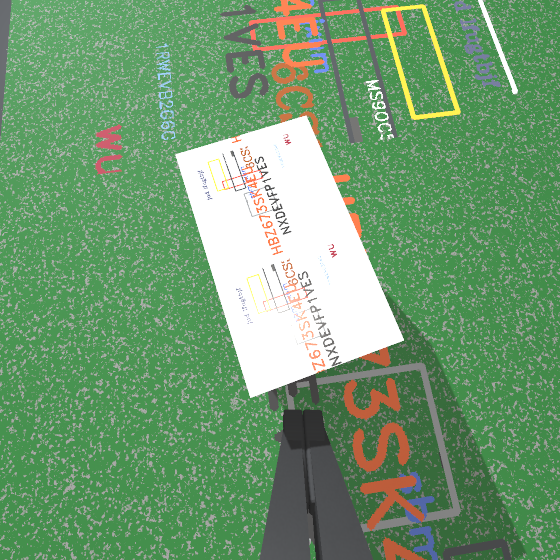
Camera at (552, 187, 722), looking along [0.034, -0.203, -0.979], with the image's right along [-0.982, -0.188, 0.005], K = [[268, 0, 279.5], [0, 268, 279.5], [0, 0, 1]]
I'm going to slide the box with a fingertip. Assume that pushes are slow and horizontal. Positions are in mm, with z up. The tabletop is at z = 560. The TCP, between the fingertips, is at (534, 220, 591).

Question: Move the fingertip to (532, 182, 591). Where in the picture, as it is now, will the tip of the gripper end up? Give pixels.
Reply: (320, 334)

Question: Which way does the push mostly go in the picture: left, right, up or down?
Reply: up

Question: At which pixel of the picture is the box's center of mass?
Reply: (280, 261)

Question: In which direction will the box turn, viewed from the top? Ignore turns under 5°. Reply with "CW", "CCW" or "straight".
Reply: CCW

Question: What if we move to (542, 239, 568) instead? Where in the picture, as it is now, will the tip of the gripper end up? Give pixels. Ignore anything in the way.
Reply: (276, 439)

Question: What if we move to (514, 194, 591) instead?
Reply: (353, 366)

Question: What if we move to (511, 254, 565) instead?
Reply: (330, 480)
